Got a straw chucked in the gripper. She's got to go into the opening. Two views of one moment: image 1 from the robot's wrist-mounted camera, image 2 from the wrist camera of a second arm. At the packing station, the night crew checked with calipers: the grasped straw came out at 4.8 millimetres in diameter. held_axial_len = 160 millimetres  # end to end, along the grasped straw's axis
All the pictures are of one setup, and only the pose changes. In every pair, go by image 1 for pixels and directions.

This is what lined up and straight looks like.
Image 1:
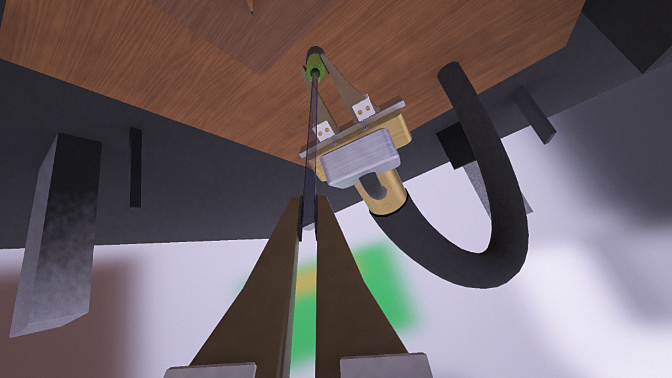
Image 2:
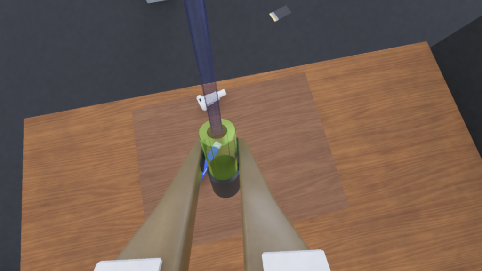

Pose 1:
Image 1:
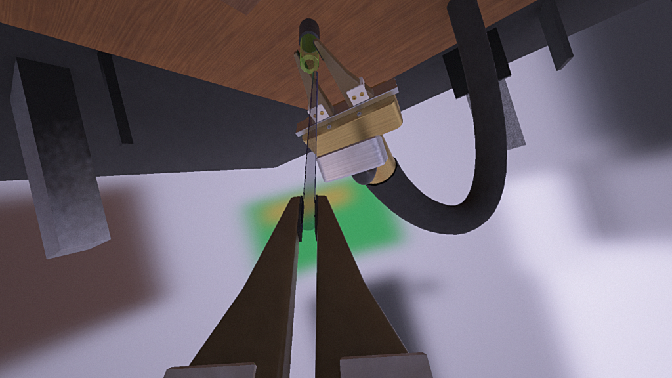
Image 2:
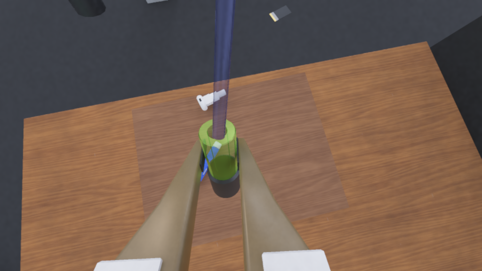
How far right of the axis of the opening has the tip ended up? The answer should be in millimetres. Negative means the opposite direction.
5
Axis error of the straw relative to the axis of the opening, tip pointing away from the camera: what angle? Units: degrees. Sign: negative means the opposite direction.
18
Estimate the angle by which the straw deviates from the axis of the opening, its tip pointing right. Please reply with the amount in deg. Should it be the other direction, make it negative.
2
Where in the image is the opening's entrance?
x=309, y=64
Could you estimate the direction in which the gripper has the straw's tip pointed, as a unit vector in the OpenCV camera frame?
[-0.04, -0.68, 0.73]

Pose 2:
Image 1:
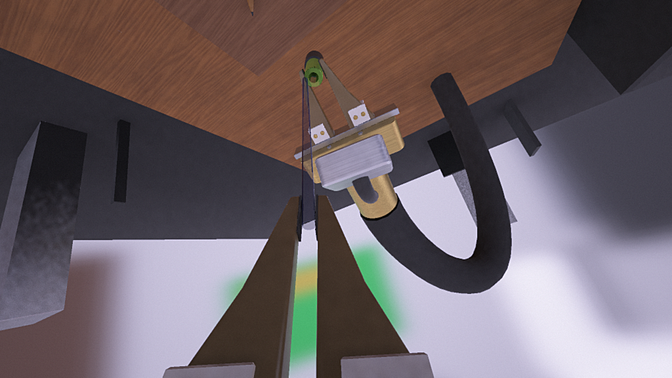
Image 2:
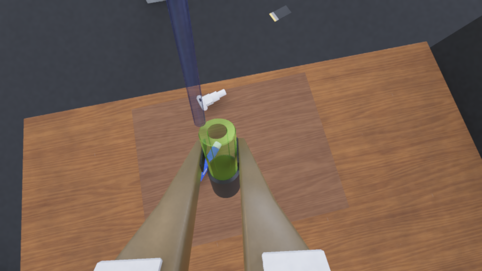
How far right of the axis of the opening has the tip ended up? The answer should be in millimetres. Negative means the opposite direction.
-7
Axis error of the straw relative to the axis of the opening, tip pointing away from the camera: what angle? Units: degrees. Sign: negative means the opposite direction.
2
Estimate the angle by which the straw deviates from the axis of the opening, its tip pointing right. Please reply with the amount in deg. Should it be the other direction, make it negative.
-3
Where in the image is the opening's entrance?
x=313, y=77
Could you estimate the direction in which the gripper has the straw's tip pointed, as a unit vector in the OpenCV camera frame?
[-0.10, -0.65, 0.75]

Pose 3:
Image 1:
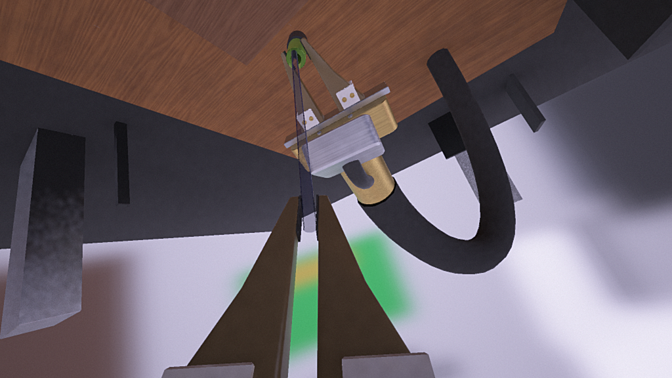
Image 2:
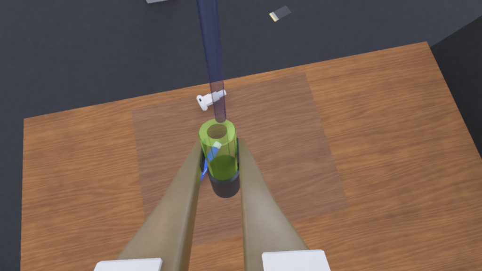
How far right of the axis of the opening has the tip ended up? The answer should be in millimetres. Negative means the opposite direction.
-2
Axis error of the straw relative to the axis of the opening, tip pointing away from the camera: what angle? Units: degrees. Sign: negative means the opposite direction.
-3
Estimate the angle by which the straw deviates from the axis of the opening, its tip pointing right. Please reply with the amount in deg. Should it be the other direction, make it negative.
-5
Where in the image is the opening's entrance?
x=295, y=59
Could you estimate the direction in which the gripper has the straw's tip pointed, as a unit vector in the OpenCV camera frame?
[-0.14, -0.75, 0.65]
